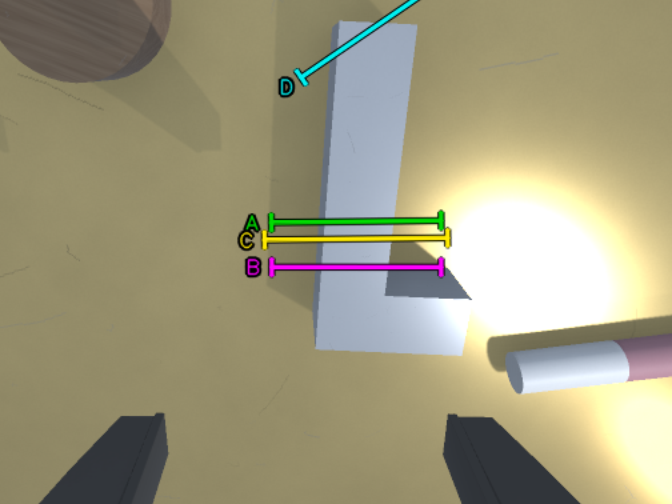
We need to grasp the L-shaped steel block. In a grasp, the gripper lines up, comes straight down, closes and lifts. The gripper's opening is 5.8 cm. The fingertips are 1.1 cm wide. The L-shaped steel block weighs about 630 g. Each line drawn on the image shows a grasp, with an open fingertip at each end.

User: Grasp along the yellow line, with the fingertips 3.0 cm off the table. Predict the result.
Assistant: The fingers miss it, and close on air.
